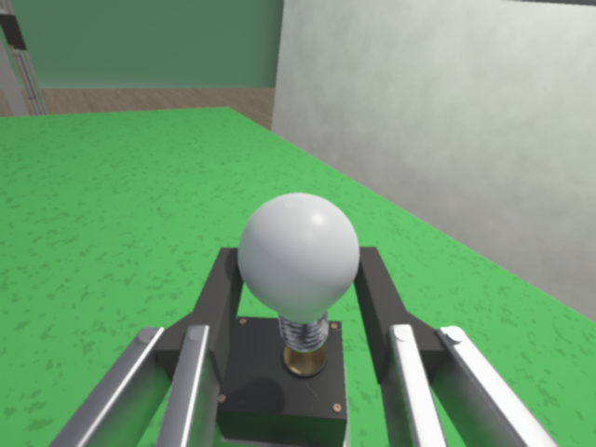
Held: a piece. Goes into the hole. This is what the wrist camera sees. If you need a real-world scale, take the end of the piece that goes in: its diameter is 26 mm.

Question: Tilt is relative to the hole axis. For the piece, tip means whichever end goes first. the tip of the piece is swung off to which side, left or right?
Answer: right
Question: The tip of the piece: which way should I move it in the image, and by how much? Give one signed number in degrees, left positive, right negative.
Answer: 2°
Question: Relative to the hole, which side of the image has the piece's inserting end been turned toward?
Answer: Right
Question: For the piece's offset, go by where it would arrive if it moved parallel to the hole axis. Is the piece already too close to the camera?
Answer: Yes
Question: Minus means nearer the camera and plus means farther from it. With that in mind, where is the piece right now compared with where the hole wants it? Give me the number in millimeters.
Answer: -10.9 mm
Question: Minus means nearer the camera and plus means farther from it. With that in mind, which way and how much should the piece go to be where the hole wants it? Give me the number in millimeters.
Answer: +10.9 mm
